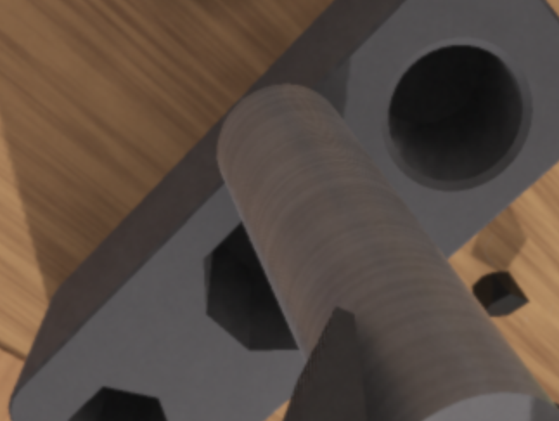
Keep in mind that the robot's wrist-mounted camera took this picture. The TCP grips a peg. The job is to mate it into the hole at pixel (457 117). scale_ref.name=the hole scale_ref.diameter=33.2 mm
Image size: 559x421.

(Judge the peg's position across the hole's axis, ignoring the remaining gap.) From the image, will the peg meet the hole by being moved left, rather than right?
No
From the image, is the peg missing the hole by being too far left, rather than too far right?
Yes
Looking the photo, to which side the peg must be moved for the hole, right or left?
Right
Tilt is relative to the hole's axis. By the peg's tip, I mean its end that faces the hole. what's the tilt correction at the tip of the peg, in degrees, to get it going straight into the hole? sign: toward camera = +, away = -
-10°
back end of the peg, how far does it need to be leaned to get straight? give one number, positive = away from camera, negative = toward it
-10°
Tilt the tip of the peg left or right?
Right
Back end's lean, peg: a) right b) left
a
